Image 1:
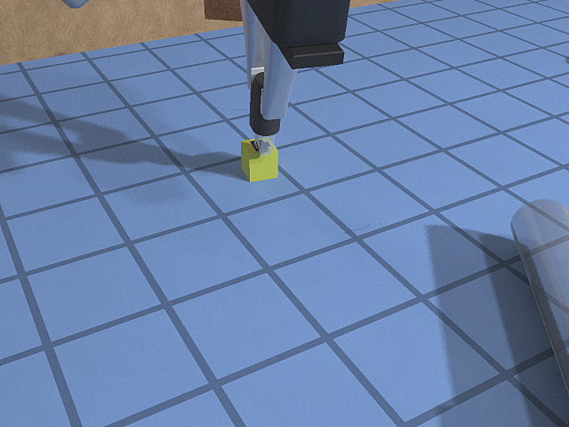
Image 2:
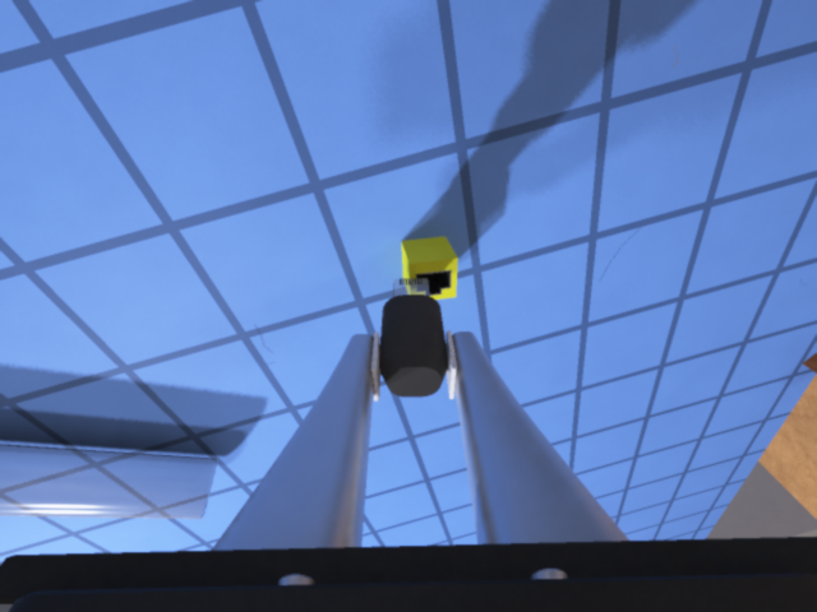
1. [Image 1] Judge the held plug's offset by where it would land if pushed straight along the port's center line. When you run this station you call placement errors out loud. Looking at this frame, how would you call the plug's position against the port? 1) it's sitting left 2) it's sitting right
2
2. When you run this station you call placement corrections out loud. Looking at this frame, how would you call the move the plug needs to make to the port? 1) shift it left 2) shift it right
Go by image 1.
1
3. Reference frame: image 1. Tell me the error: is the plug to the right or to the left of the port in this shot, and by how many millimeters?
To the right, 2.1 millimeters
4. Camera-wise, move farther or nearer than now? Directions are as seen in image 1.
Farther
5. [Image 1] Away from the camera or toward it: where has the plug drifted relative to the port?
Toward it
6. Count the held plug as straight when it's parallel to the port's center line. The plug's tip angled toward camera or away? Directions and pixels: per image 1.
away
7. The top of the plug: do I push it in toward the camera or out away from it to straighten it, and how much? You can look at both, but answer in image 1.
Out away from the camera, 8.4 degrees
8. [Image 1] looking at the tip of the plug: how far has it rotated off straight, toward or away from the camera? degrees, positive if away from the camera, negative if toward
+8.4°
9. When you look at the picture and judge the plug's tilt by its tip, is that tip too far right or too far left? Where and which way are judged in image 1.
The tip is too far left.
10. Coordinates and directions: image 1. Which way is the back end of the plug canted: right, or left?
It's canted right.
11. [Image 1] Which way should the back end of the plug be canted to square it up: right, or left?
It should be canted left.
